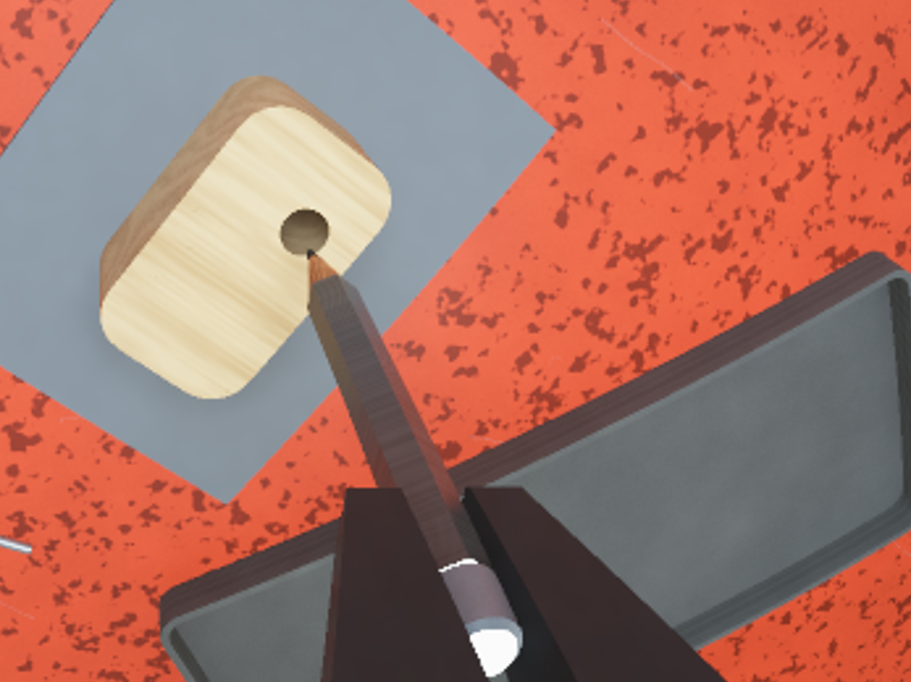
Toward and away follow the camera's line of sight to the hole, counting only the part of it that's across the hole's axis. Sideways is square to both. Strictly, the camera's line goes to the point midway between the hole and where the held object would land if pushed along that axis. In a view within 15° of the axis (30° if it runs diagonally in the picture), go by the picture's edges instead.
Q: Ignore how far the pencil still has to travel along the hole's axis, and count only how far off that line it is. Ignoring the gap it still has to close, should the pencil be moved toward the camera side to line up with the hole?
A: Yes
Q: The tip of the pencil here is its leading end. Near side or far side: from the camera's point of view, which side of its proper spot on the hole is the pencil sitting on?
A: Far side
